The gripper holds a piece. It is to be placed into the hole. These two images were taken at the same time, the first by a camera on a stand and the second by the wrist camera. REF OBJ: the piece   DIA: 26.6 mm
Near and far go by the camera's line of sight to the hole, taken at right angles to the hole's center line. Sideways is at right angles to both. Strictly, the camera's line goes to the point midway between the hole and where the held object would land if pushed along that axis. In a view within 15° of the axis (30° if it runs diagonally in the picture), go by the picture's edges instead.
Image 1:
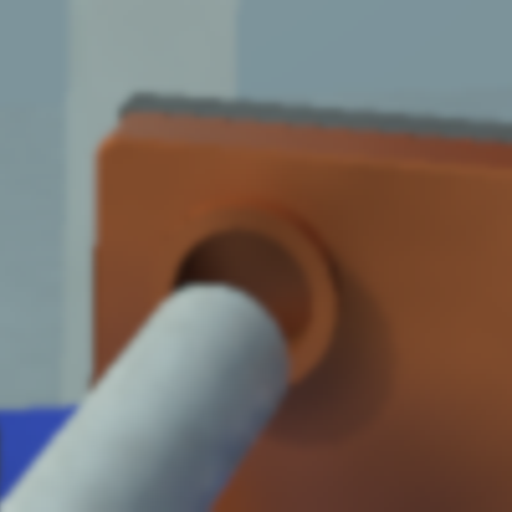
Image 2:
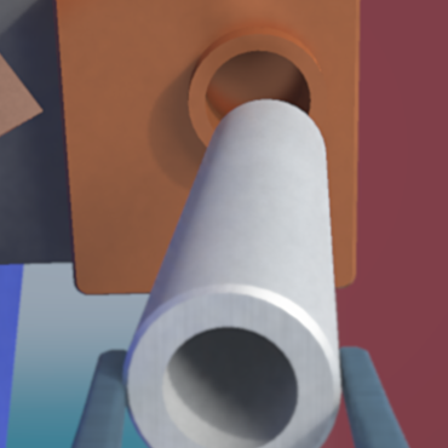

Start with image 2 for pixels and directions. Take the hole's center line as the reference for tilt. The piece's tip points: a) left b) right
b
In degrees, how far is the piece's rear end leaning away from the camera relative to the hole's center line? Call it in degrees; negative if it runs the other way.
-6.6
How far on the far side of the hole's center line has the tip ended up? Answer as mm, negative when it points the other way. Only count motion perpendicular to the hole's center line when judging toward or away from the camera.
+2
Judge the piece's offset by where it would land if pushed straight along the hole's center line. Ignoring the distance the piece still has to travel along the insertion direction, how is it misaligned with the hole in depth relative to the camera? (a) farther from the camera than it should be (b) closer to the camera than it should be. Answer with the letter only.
a
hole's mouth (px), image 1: (241, 300)
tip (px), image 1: (217, 358)
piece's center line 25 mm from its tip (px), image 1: (179, 409)
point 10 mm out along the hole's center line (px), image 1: (233, 314)
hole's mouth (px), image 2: (257, 102)
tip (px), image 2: (266, 157)
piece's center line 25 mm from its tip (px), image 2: (262, 185)
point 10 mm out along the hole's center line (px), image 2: (259, 113)
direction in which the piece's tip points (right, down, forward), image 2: [0.10, -0.22, 0.97]
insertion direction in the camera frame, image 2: [0.00, -0.32, 0.95]
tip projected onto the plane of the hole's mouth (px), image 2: (257, 108)
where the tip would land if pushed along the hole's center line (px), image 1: (250, 301)
